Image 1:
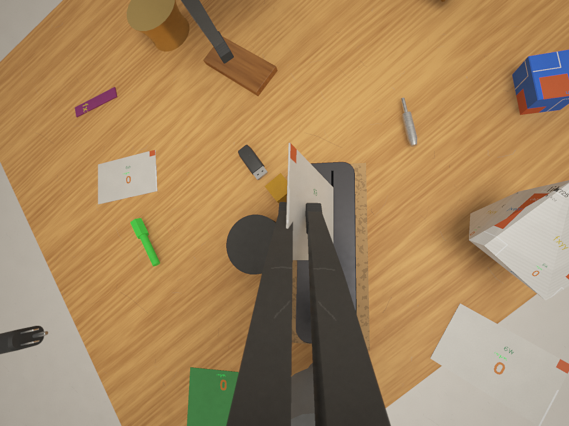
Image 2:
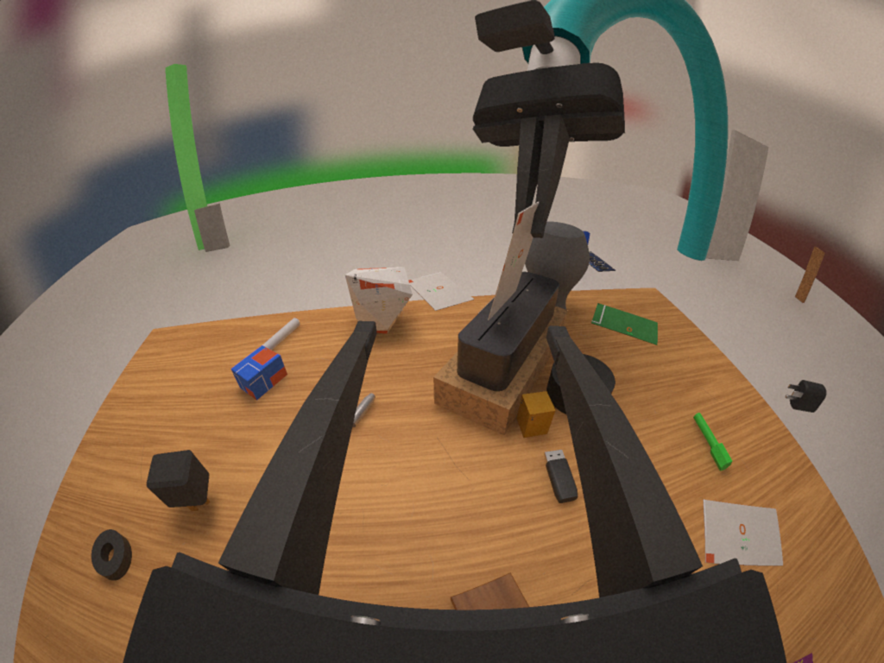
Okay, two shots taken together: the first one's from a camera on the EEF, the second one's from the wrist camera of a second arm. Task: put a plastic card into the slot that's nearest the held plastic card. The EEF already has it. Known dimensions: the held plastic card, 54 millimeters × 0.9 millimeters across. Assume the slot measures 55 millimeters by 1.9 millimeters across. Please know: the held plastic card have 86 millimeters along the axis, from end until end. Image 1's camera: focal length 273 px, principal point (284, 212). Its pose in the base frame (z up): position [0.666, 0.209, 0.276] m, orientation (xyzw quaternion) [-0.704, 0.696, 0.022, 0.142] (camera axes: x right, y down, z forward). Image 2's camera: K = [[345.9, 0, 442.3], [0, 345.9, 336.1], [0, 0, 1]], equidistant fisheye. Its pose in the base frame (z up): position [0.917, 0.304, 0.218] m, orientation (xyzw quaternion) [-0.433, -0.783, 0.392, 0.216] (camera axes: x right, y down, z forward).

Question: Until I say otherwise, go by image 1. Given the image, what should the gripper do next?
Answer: Tilt the plastic card's top 10° to the right, pivoting on its tip. Shift the plastic card 15.7 mm toward the top of the picture. Then slide it straight in.
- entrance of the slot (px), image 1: (332, 204)
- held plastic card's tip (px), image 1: (332, 223)
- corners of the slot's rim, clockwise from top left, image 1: (331, 171), (333, 171), (333, 239), (331, 239)
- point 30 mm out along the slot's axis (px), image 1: (329, 195)
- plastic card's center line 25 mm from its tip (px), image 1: (323, 218)
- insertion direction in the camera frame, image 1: [0.23, 0.17, 0.96]
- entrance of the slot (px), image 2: (494, 322)
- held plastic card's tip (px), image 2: (502, 304)
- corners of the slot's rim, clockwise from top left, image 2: (507, 306), (509, 307), (479, 340), (477, 339)
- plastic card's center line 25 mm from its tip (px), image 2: (510, 278)
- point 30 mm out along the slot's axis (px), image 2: (497, 288)
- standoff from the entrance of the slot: 7.8 mm
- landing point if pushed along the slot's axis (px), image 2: (501, 312)
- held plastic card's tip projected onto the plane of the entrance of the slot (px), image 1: (333, 224)
